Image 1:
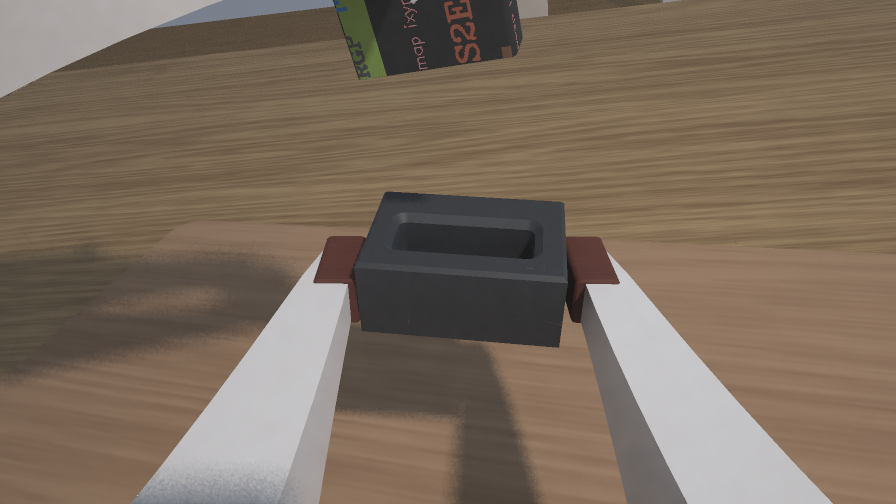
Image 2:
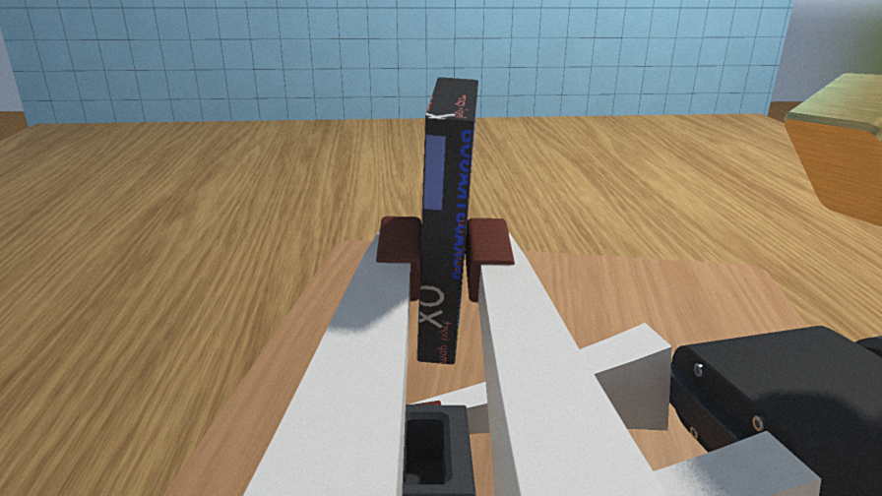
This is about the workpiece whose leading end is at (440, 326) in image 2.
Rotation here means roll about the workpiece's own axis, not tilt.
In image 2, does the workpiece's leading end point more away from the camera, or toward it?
away

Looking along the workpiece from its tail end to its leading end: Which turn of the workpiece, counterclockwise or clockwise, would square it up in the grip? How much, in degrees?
6° counterclockwise

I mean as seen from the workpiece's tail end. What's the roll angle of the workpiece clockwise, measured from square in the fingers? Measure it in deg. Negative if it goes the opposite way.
6

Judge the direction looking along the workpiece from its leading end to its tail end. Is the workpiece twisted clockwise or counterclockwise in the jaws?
counterclockwise
